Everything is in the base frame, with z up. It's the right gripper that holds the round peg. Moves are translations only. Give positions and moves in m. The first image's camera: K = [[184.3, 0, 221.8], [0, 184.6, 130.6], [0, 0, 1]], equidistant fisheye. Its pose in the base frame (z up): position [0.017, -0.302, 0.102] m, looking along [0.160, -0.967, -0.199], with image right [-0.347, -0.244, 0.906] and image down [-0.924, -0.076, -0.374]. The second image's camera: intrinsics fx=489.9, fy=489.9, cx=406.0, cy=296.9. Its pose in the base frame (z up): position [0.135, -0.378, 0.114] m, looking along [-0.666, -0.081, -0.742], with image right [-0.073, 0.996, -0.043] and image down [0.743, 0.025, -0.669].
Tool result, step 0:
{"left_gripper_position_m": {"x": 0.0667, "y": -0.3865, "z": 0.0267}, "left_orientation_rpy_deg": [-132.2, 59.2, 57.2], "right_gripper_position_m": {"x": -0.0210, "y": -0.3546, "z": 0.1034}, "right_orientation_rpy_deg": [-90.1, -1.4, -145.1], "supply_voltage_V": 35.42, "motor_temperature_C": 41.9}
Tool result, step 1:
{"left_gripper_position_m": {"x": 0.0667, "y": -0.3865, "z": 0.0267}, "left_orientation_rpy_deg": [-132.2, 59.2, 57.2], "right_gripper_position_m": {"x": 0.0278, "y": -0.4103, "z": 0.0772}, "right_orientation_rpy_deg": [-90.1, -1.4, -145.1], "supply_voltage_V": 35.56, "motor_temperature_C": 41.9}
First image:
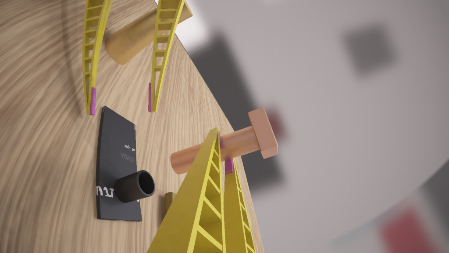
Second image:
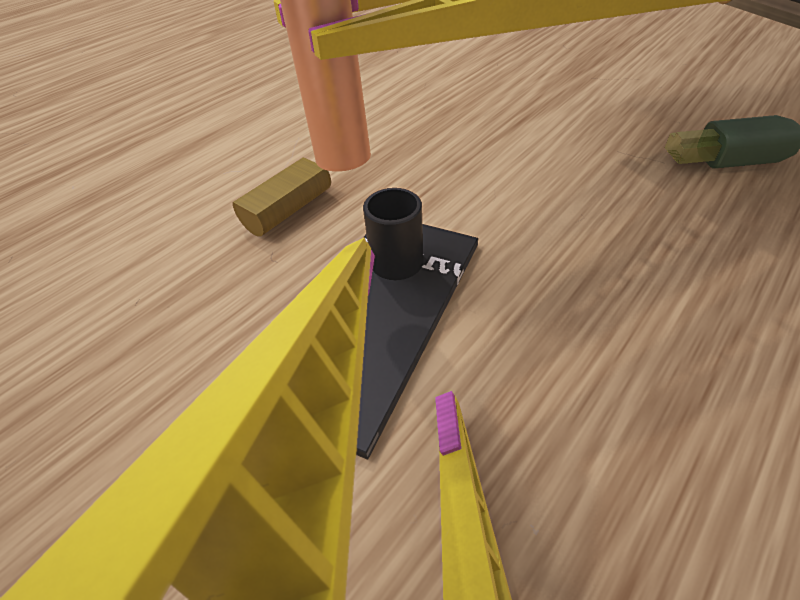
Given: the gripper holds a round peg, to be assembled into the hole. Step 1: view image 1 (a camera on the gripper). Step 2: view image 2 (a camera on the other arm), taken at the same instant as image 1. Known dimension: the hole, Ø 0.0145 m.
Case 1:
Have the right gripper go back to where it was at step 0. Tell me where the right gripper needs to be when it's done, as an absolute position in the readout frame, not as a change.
{"x": -0.0210, "y": -0.3546, "z": 0.1034}
